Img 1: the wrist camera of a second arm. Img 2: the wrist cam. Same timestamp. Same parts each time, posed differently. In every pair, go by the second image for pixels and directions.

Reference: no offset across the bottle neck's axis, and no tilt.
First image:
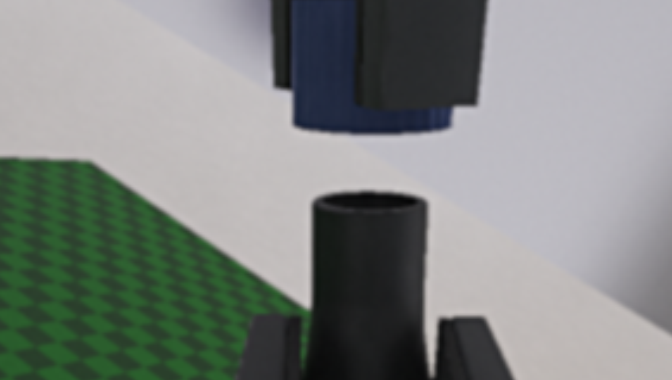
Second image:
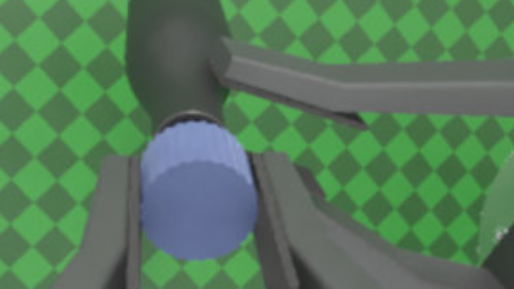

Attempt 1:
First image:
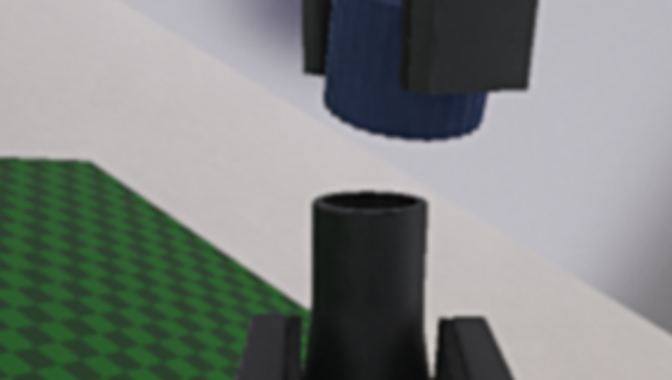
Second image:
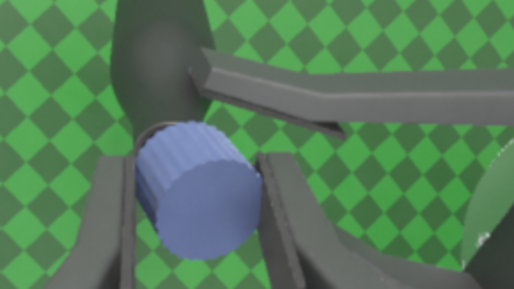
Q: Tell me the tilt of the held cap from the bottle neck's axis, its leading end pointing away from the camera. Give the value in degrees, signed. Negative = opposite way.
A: -2

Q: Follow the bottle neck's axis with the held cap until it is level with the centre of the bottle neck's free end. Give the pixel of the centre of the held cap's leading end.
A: (180, 142)

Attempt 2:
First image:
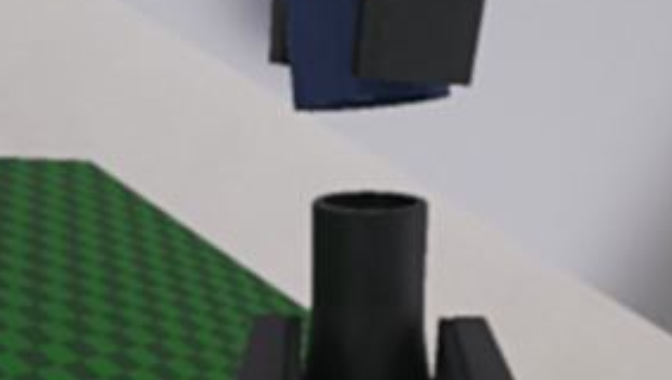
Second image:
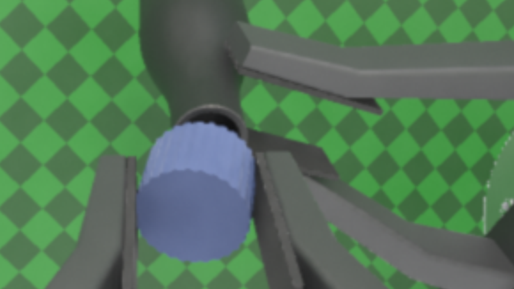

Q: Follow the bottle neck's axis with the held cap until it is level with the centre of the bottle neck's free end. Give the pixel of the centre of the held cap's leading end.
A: (197, 135)

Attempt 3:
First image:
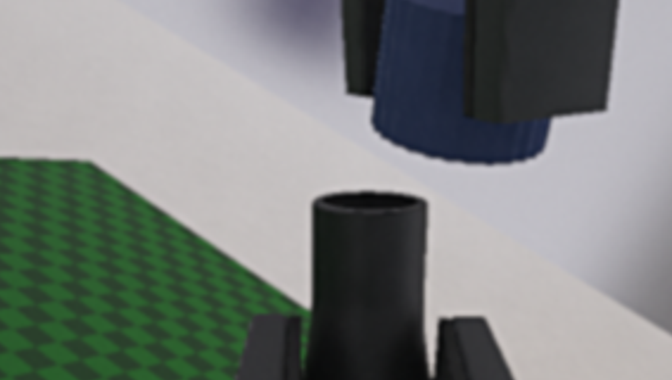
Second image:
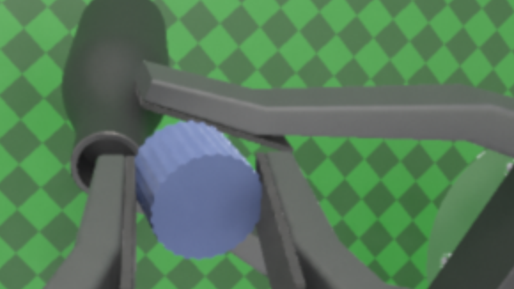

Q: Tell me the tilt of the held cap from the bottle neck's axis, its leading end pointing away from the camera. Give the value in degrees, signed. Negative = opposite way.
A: 0

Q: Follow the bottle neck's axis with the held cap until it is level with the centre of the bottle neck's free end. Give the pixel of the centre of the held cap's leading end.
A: (180, 149)
